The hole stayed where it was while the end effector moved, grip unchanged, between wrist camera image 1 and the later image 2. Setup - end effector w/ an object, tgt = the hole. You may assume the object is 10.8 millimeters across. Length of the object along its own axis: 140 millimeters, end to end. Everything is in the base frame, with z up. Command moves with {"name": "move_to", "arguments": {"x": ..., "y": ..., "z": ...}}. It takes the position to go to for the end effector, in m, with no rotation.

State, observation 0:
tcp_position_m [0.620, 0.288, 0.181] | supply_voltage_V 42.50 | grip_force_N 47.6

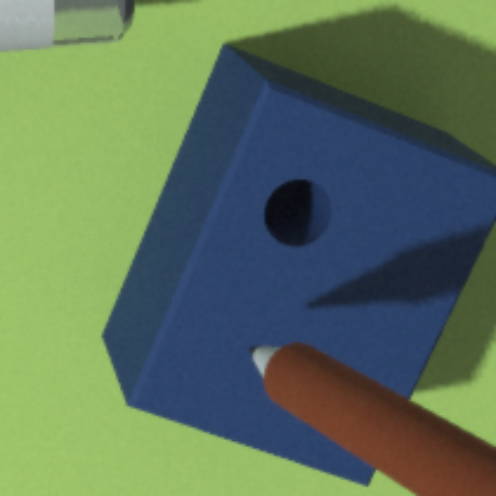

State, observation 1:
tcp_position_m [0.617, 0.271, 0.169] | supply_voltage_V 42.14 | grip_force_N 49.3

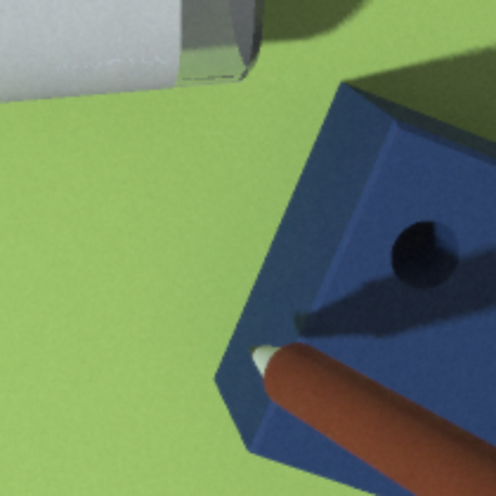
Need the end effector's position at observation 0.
[0.620, 0.288, 0.181]
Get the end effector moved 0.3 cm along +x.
{"name": "move_to", "arguments": {"x": 0.620, "y": 0.271, "z": 0.169}}
